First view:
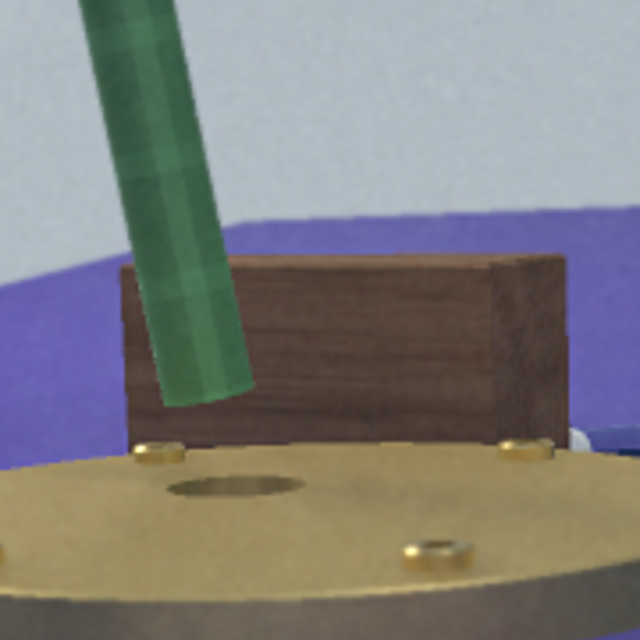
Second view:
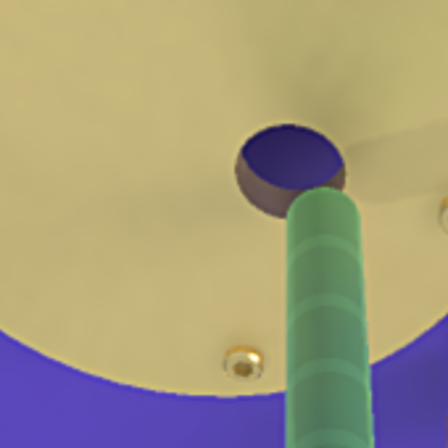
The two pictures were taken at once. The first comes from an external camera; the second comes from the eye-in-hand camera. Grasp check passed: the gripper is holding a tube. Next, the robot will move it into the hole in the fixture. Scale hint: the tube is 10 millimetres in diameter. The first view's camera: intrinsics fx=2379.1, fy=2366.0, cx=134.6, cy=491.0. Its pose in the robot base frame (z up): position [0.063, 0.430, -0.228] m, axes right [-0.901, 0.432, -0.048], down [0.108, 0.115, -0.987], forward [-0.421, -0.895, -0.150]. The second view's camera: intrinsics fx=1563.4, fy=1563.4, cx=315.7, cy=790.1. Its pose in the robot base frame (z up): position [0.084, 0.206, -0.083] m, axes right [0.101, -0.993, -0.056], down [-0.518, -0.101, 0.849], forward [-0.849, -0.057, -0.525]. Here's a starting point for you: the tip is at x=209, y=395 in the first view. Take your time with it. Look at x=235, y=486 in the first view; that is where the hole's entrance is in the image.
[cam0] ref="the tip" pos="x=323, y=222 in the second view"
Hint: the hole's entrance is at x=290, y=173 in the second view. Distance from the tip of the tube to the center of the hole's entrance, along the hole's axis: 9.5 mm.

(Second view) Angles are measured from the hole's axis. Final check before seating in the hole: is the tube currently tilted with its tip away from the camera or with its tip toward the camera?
It is tilted with its tip 9° away from the camera.
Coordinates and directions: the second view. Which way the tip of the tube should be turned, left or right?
It should be turned to the right.
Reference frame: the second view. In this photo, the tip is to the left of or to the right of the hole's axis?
right
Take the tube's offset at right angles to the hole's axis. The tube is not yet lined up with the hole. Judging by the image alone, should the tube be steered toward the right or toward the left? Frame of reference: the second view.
Toward the left
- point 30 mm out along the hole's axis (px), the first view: x=224, y=206
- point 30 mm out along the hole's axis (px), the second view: x=275, y=325
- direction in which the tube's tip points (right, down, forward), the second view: [-0.01, -0.76, 0.65]
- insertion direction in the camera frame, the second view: [0.06, -0.85, 0.53]
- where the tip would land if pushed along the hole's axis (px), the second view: x=327, y=176
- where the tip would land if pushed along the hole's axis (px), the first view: x=212, y=481
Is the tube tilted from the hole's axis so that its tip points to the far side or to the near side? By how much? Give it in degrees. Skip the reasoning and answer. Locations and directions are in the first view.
far side, 1°
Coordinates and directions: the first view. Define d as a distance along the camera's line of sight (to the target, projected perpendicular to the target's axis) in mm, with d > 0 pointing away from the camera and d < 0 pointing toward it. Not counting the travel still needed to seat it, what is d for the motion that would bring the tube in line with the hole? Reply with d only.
-4.4
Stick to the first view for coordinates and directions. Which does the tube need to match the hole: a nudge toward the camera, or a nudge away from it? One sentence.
It needs a nudge toward the camera.
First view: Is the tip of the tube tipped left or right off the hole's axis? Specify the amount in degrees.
right, 9°
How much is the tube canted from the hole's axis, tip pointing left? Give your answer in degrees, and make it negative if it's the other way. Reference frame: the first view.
-9
